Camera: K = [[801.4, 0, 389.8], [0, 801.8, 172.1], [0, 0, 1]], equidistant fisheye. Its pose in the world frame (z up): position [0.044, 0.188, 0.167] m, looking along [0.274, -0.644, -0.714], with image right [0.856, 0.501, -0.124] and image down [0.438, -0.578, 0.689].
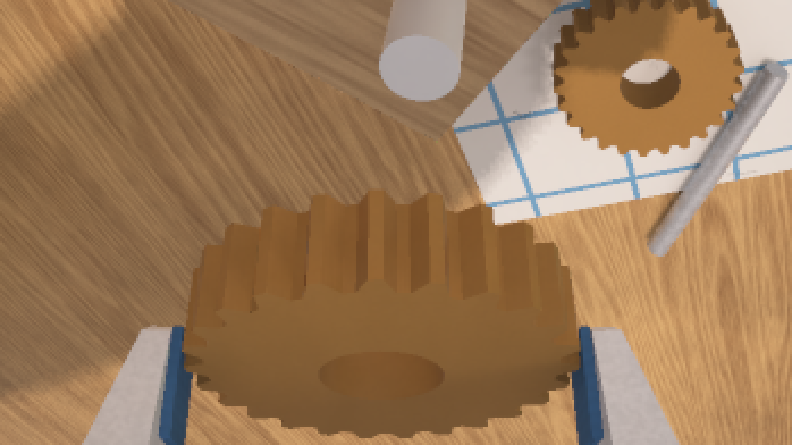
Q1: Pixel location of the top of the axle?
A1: (419, 69)
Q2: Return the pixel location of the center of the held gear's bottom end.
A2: (381, 300)
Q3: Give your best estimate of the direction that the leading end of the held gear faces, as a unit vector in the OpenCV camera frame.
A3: [0.00, -0.80, 0.61]
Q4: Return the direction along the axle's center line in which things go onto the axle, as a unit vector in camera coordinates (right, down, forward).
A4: [0.12, -0.69, 0.71]
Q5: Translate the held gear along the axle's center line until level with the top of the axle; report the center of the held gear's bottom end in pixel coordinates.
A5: (419, 69)
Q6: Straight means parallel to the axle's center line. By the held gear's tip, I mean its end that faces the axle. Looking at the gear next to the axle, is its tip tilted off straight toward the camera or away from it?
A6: Its tip is tilted off toward the camera.
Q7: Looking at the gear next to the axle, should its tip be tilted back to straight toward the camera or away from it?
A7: Its tip should be tilted back away from the camera.
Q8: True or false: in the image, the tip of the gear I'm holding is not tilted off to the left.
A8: False
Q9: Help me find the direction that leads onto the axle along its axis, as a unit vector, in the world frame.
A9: [0.00, 0.00, -1.00]
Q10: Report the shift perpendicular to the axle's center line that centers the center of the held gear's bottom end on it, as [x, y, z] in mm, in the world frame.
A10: [-0.1, 0.0, 0.0]
